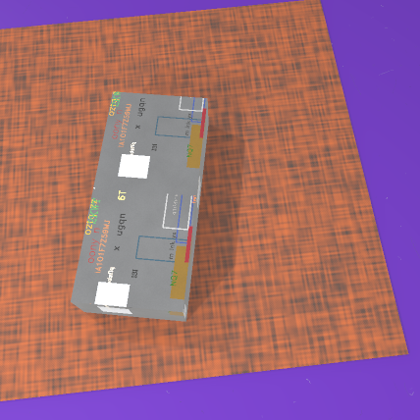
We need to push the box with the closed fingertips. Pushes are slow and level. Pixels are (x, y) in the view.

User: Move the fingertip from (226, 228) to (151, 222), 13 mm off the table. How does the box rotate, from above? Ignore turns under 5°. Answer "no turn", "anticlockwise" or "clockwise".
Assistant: clockwise
